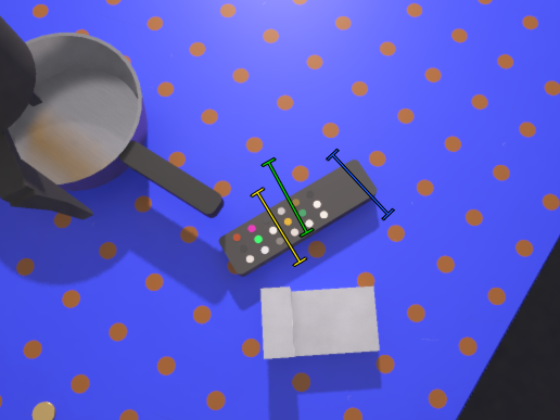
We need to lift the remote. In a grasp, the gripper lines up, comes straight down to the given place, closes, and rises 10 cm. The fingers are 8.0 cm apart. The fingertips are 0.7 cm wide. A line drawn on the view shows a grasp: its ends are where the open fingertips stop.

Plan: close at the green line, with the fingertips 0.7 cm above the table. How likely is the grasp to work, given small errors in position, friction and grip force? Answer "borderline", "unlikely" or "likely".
unlikely
